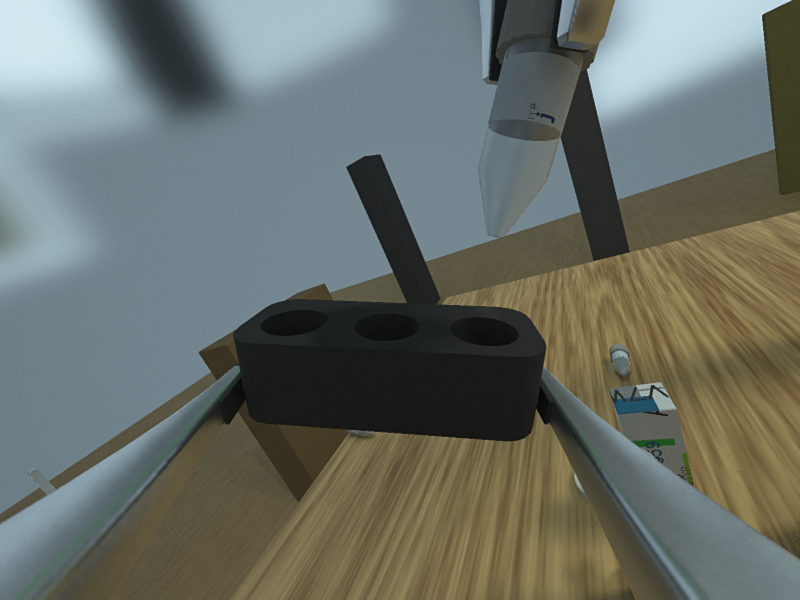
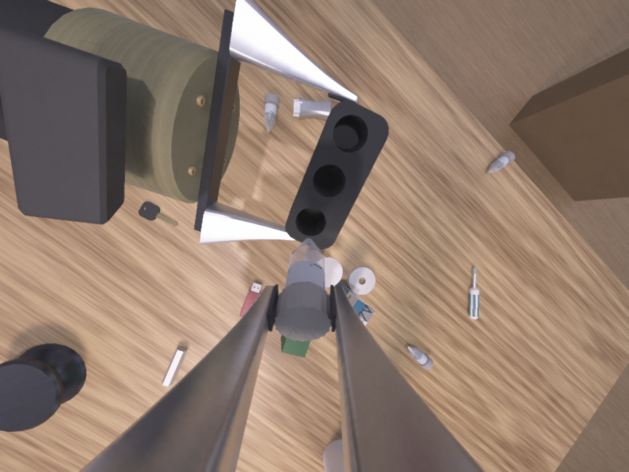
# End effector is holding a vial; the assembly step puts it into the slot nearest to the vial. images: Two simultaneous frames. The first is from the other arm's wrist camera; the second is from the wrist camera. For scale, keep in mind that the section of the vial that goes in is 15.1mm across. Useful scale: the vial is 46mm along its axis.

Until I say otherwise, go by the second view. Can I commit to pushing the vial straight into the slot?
No. Swing the vial's back end 11 degrees toward the camera, pivoting on its tip. Then push it straight in.
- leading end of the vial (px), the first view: (495, 236)
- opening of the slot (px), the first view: (483, 330)
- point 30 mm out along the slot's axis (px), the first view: (495, 209)
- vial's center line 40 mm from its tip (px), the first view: (549, 34)
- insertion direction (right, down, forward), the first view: [-0.01, 0.94, 0.34]
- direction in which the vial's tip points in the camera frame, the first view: [-0.19, 0.94, 0.28]
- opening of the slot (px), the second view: (310, 222)
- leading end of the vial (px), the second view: (308, 241)
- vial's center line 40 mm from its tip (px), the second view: (303, 310)
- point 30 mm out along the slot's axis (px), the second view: (308, 246)
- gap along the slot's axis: 24 mm
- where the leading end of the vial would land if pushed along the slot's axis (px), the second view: (310, 223)
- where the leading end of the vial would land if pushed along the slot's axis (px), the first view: (486, 330)
